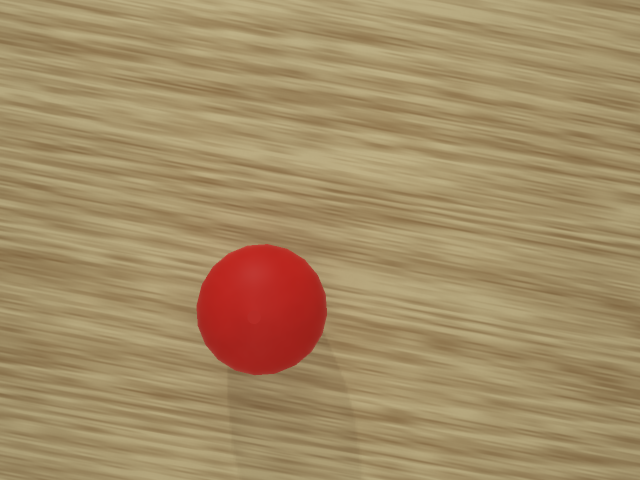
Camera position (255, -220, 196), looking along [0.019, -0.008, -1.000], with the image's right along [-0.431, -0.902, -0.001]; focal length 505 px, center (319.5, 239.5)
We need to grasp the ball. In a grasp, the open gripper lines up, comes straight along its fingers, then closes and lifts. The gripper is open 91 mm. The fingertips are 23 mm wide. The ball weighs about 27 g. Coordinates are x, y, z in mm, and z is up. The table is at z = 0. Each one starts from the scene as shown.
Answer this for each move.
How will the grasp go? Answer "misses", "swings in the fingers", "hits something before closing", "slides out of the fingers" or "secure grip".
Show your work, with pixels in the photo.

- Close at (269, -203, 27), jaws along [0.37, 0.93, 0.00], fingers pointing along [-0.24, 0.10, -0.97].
Open fingertips: (124, 243) and (395, 226)
Their height above the table: 27 mm
Way in: clear.
The fingers overlap it by 7 mm from their tips.
They meet a corner or a slope.
That's too steep for friction to hold.
Answer: slides out of the fingers

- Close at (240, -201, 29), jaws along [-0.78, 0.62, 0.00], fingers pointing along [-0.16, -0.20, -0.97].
Open fingertips: (256, 451) and (319, 182)
Their height above the table: 29 mm
Way in: clear.
The fingers overlap it by 18 mm from their tips.
Width at the pads: 41 mm
Once gripped, the pads press on it about 10° from head-on.
Weight: about 27 g
Center of mass: (262, 308)
The pads can hold that.
Answer: secure grip

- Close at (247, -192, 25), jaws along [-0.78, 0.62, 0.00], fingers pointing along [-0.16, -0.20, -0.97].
Open fingertips: (225, 439) and (286, 176)
Their height above the table: 25 mm
Way in: clear.
The fingers overlap it by 19 mm from their tips.
Width at the pads: 42 mm
Once gripped, the pads press on it about 10° from head-on.
Weight: about 27 g
Center of mass: (262, 308)
The pads can hold that.
Answer: secure grip

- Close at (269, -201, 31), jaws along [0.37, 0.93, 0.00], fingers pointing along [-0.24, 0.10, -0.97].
Open fingertips: (111, 245) and (389, 227)
Their height above the table: 31 mm
Way in: clear.
The fingers overlap it by 4 mm from their tips.
They meet a corner or a slope.
That's too steep for friction to hold.
Answer: slides out of the fingers

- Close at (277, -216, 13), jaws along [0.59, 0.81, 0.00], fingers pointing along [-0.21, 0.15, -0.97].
Open fingertips: (162, 179) and (409, 224)
Their height above the table: 13 mm
Way in: clear.
Between the pads: nothing. They close 6 mm to the side of it.
Answer: misses

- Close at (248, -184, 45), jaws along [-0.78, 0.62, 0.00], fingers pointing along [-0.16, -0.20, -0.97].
Open fingertips: (187, 473) and (257, 175)
Their height above the table: 45 mm
Way in: clear.
Between the pads: nothing. They close 2 mm short of it.
Answer: misses
